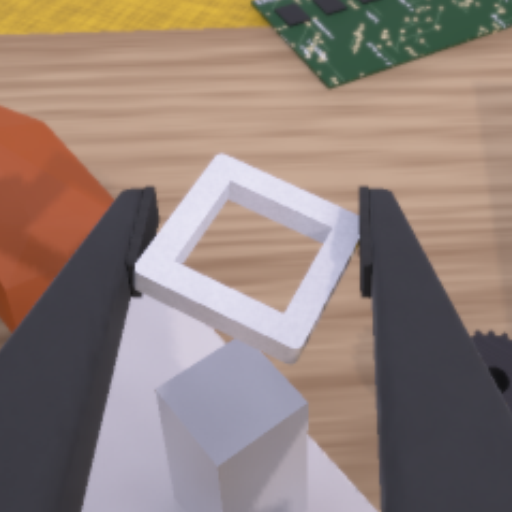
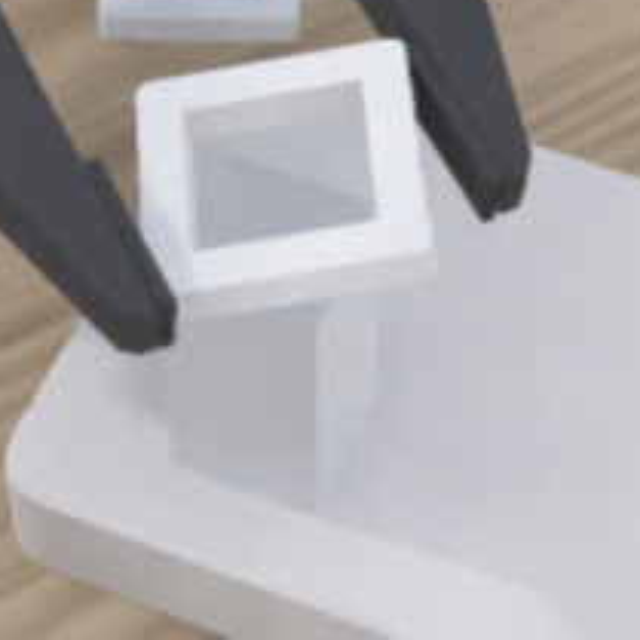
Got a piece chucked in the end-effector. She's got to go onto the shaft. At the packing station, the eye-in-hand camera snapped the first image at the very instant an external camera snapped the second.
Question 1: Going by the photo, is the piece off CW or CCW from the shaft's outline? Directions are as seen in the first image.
It's off 27° CCW.

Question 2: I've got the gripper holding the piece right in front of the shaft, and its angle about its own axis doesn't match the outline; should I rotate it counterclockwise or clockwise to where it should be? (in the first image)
Rotate it 27° clockwise.

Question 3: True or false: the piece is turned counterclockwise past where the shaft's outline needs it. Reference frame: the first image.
True

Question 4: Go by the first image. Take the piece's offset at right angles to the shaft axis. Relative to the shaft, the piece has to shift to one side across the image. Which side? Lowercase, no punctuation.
left

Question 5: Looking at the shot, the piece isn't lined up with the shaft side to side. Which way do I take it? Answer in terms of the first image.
Left

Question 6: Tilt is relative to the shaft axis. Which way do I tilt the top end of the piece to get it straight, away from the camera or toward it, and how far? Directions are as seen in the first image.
Away from the camera, 6 degrees

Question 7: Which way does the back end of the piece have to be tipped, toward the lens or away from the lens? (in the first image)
Away from the lens

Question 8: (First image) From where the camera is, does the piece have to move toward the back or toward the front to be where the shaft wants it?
front

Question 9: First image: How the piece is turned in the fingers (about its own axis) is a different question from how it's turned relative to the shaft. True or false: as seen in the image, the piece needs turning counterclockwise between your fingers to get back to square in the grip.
True

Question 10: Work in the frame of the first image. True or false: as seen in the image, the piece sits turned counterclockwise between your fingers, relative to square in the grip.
False

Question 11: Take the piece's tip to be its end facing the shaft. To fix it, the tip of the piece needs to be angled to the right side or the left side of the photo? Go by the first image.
It needs to be angled to the right side.
